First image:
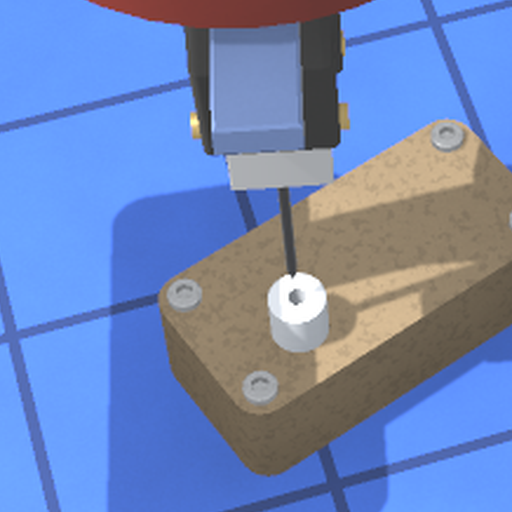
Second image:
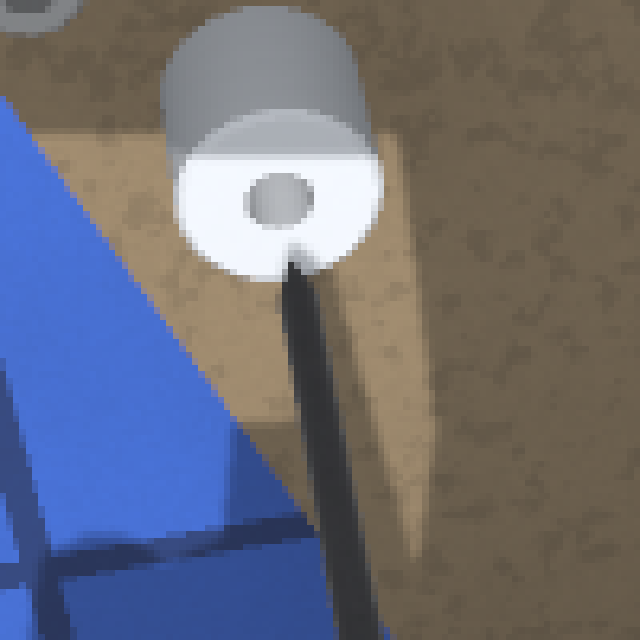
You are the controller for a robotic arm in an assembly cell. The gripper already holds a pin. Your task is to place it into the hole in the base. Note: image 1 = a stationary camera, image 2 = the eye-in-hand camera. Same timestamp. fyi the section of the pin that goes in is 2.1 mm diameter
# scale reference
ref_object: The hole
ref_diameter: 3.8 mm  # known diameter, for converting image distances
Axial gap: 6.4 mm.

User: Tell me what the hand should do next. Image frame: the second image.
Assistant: It's lined up and straight, so push it straight in.
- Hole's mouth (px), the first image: (296, 296)
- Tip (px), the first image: (293, 278)
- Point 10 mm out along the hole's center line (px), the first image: (293, 267)
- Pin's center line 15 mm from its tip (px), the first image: (288, 233)
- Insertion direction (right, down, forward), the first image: [-0.02, 0.62, 0.79]
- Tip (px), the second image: (291, 262)
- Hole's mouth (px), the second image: (279, 200)
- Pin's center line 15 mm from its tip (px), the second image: (323, 439)
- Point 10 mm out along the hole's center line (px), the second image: (299, 308)
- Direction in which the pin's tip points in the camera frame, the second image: [0.02, -0.59, 0.81]
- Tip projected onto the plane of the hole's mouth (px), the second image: (279, 194)
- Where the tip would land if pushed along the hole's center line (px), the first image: (295, 297)
